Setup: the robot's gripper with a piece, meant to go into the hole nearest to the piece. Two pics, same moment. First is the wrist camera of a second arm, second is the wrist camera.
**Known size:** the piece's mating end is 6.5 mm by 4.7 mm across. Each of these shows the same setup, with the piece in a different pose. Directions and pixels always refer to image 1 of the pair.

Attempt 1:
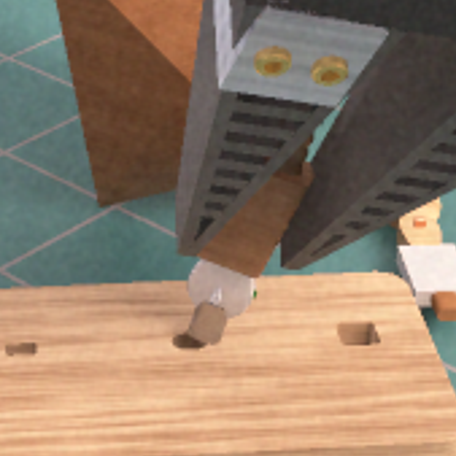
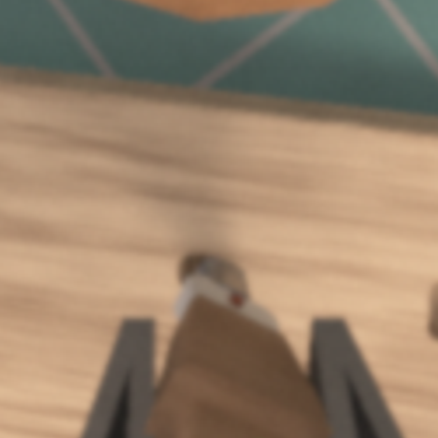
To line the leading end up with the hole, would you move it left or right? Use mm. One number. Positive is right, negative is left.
-2.6
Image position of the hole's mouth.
[190, 341]
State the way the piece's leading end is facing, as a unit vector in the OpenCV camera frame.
[-0.22, 0.74, 0.64]
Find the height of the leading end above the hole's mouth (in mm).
0.9

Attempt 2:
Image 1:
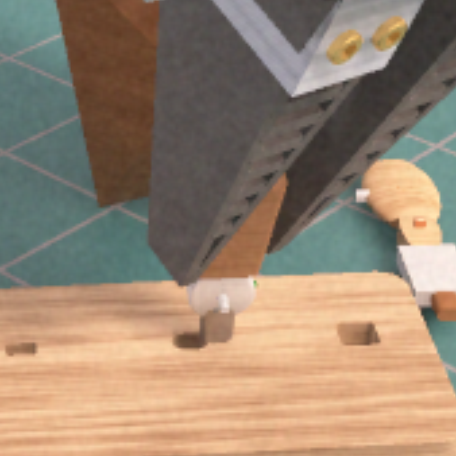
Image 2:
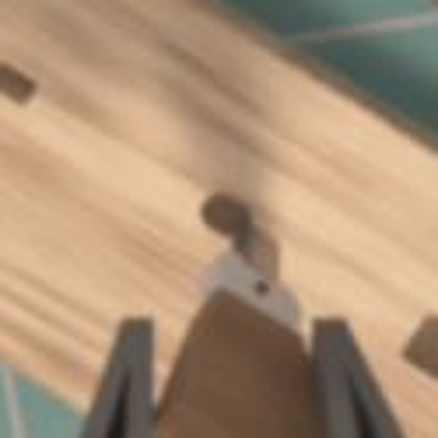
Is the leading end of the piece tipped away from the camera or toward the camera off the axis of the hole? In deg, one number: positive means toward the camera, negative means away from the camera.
-9
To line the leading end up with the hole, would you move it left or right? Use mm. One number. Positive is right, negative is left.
-4.8
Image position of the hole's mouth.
[190, 341]
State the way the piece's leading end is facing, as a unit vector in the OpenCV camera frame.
[0.01, 0.64, 0.77]
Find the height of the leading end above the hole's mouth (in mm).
1.6

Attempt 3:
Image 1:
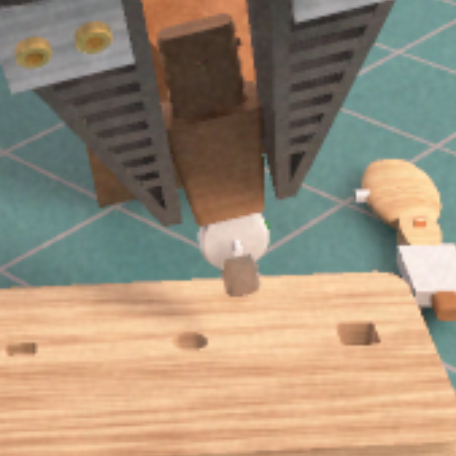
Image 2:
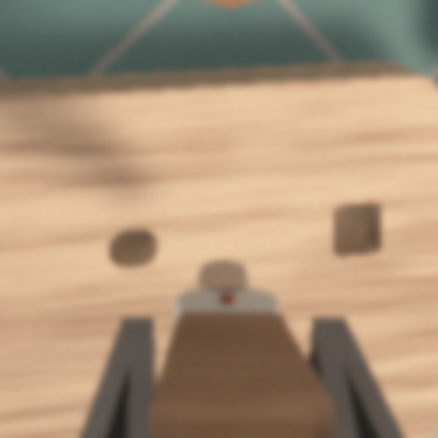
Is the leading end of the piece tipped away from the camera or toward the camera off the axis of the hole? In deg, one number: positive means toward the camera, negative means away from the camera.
-3
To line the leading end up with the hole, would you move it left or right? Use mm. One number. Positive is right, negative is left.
-9.2
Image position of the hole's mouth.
[190, 341]
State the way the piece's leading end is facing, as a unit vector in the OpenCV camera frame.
[0.23, 0.73, 0.65]
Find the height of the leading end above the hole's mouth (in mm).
11.5
